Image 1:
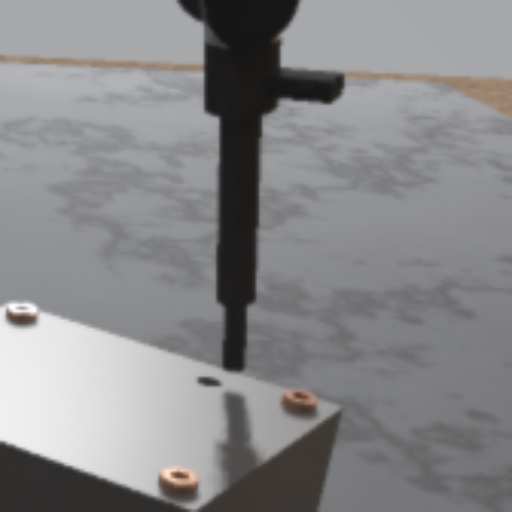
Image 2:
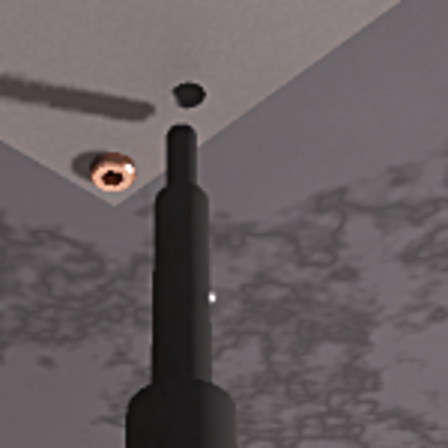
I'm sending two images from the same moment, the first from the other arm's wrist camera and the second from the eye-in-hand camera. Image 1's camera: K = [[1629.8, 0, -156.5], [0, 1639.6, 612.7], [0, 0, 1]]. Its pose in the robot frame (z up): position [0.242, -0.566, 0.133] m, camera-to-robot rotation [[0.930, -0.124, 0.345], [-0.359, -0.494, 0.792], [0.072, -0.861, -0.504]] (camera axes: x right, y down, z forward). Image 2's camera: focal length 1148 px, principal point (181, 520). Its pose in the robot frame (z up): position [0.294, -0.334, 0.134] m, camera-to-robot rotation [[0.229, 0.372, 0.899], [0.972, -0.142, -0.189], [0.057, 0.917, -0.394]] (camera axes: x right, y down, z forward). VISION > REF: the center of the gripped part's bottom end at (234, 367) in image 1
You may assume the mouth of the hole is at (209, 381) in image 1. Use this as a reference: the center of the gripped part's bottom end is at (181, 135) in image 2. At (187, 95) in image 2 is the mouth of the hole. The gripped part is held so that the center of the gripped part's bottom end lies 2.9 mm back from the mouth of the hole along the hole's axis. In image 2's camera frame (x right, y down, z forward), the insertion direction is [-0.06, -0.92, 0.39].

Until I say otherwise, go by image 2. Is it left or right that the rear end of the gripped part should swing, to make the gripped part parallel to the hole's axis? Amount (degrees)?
right, 3 deg

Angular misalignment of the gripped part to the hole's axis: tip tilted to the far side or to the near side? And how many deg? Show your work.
If it were straight, the gripped part would be seen about 48° from end-on
It's seen about 37° from end-on
Its rear end leans 48 - 37 = 11° to the near side, so its tip points to the far side
So: far side, 11 deg

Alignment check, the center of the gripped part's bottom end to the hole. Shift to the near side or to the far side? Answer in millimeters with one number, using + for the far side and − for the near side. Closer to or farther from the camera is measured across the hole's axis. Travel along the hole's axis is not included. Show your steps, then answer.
Image 2: tip at (181, 135), hole at (187, 95)
Image 1: tip at (234, 367), hole at (209, 381)
Let g be the gap along the axis, d the offset away from image 2's camera, and s the offset to the right in image 2
s ≈ -1.1 mm
In image 2 it looks 4.5 mm out along the axis: 0.73 g + 0.69 d = 4.5
In image 1 it looks 3.6 mm across the axis (right is positive): 0.9 d - 0.44 s = 3.6
Solving: g = 2.9 mm, d = 3.5 mm
So: -3.5

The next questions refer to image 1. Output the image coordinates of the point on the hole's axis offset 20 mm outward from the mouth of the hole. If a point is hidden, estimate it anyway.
(231, 266)

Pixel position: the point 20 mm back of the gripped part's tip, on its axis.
(237, 255)

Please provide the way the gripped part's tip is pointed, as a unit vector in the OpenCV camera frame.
[0.11, 0.81, 0.57]

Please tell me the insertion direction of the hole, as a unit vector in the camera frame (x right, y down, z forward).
[-0.07, 0.86, 0.50]

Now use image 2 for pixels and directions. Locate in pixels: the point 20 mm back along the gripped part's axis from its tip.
(181, 249)

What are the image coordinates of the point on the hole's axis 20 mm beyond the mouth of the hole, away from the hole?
(198, 231)

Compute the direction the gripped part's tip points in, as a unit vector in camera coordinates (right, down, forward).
[0.00, -0.83, 0.56]

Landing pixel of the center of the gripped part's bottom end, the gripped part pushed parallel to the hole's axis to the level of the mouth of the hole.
(180, 116)

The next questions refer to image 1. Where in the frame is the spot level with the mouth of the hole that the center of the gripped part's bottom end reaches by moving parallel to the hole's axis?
(230, 384)
